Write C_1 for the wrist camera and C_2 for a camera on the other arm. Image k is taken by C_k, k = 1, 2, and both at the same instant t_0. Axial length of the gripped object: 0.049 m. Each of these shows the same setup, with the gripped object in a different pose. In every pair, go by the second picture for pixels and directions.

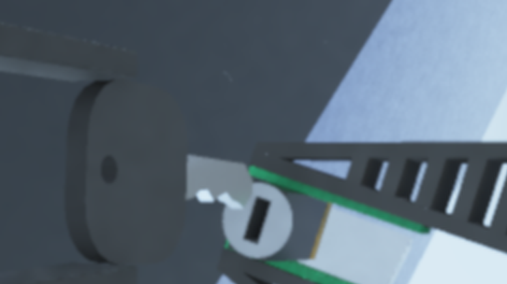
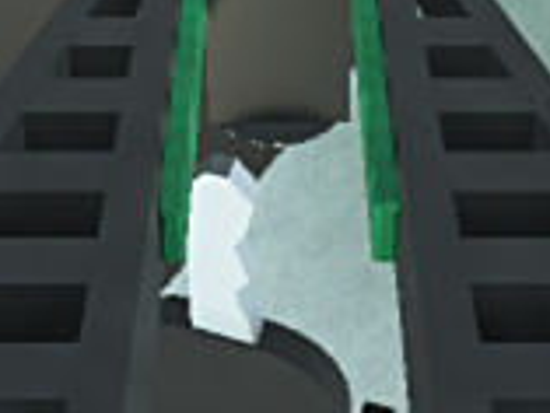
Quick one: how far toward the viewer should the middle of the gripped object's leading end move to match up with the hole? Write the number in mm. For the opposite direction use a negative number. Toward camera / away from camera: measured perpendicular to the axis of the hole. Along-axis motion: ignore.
0
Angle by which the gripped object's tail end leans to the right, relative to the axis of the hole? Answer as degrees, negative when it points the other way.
1

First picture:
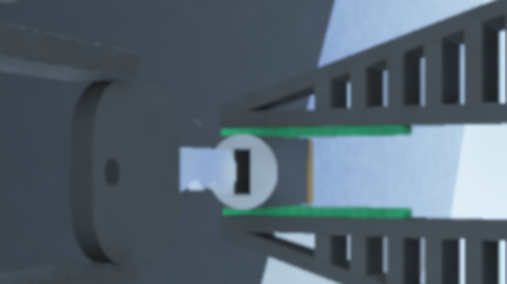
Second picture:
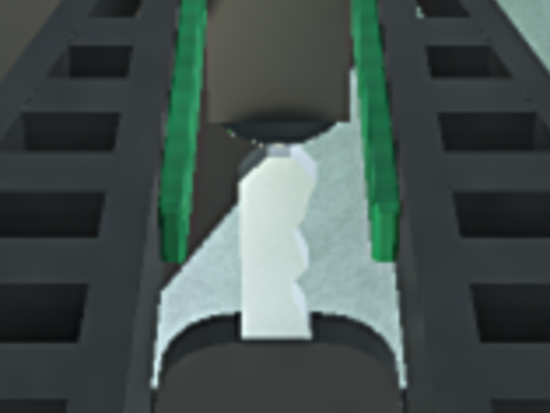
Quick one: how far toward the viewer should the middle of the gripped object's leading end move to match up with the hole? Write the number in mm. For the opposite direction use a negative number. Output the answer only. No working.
0
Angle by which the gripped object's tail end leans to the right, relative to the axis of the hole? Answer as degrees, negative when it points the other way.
0

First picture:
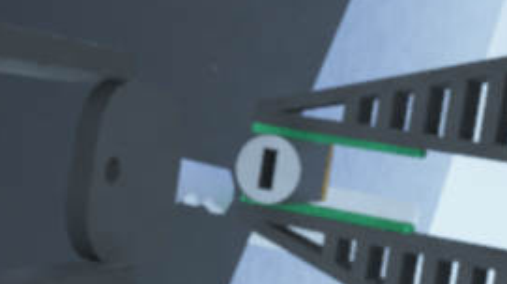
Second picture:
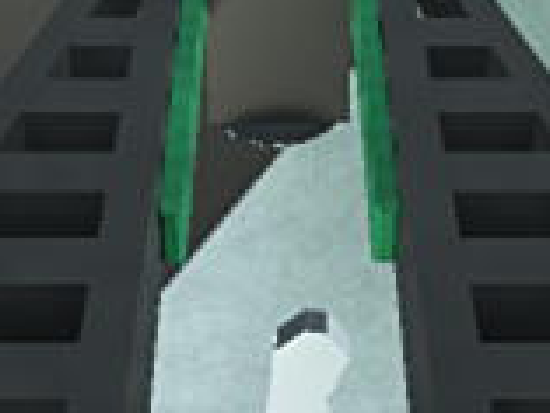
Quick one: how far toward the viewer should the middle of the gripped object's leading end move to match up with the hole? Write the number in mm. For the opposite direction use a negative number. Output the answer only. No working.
-3
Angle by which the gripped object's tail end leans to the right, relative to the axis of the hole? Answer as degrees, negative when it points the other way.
-5

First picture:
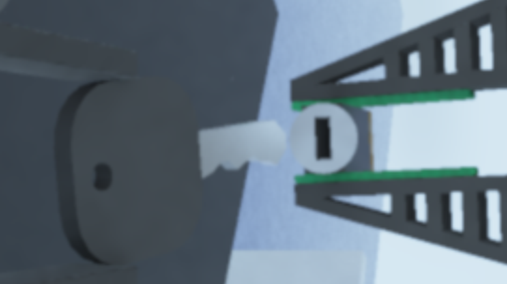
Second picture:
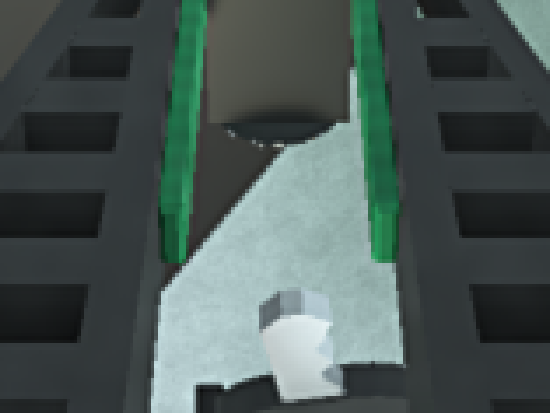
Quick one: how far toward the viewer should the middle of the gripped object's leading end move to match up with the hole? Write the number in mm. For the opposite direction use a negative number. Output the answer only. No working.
0
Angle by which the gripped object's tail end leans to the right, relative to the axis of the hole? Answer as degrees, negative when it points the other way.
7
